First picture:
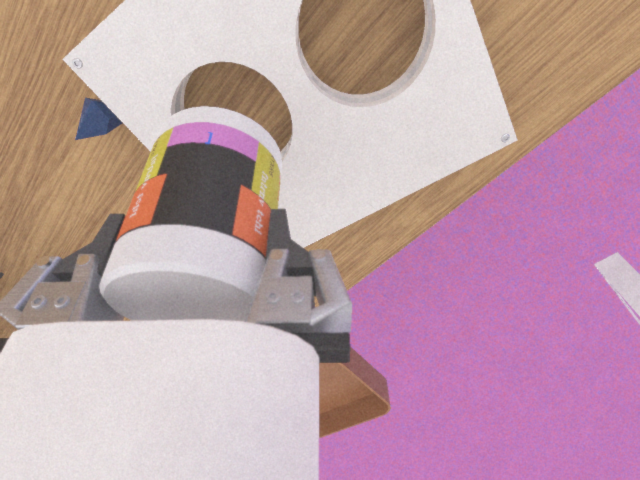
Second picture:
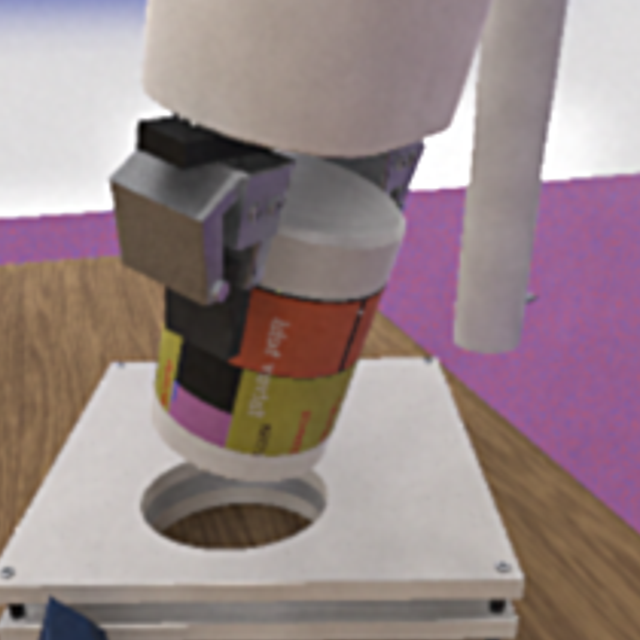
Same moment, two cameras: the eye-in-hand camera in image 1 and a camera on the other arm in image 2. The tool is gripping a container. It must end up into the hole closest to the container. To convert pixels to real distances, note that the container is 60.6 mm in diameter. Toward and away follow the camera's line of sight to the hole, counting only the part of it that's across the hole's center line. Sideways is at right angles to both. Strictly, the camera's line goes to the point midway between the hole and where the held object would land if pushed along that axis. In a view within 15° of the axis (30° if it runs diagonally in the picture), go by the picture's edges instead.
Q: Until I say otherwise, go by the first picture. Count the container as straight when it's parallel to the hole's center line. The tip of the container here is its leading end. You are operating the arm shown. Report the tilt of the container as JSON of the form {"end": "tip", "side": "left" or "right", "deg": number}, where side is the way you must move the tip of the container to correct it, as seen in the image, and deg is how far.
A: {"end": "tip", "side": "right", "deg": 10.6}
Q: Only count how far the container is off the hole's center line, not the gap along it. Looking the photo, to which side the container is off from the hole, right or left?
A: Right
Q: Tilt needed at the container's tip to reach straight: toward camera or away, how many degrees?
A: Away, 15.4°
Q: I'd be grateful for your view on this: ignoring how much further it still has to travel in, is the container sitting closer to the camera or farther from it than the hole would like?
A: farther
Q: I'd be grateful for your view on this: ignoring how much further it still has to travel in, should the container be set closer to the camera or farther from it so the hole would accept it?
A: closer
